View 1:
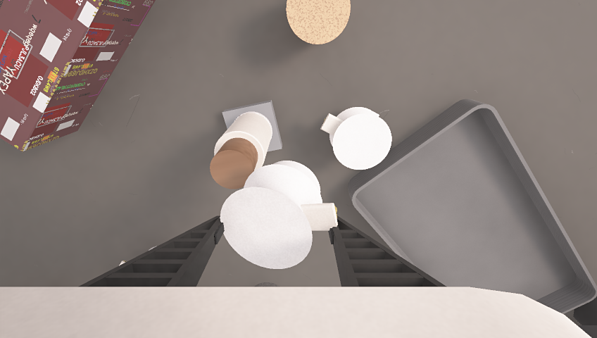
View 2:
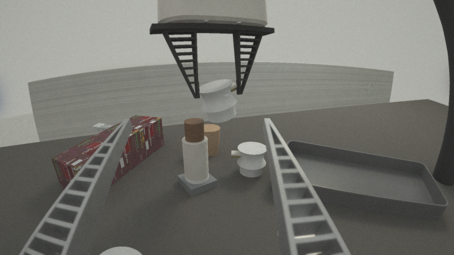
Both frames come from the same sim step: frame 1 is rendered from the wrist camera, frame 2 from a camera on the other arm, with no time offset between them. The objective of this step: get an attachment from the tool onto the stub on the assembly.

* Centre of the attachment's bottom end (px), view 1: [290, 188]
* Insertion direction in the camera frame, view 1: [0.00, -0.39, 0.92]
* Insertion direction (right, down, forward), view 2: [-0.01, 0.94, 0.35]
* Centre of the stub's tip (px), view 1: [231, 170]
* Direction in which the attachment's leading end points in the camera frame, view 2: [0.22, 0.86, 0.46]
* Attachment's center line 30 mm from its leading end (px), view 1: [269, 222]
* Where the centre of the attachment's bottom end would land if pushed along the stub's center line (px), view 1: [290, 184]
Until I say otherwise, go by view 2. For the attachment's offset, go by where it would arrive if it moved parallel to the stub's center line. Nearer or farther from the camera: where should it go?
nearer
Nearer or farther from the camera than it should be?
farther
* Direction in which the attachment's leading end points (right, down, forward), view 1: [0.26, -0.40, 0.88]
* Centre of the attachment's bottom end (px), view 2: [222, 116]
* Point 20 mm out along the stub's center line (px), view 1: [221, 188]
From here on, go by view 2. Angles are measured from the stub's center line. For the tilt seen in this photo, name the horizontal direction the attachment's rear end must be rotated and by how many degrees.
Right, 13.8°
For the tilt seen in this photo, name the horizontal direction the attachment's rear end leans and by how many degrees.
Left, 13.8°
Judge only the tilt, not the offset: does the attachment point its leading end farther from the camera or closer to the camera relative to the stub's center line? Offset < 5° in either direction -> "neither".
Farther
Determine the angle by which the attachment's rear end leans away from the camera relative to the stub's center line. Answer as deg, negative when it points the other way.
-6.7
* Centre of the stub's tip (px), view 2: [193, 120]
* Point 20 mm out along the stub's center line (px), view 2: [193, 103]
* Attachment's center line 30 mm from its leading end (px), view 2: [215, 90]
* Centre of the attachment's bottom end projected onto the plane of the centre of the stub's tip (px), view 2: [222, 119]
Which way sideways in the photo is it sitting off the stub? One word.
right
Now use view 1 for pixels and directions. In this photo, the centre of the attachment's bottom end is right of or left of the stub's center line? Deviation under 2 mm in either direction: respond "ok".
Right
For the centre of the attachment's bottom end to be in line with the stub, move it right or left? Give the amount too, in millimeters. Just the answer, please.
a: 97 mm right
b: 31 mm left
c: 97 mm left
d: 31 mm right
b
